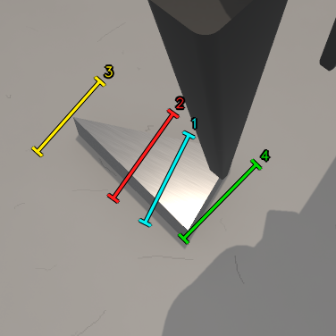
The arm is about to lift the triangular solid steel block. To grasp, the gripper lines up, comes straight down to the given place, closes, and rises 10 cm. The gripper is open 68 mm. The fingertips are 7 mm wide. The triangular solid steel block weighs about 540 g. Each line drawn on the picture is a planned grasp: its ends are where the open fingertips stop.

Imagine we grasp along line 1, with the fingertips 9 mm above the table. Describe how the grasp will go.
It's held firmly, and lifts cleanly.
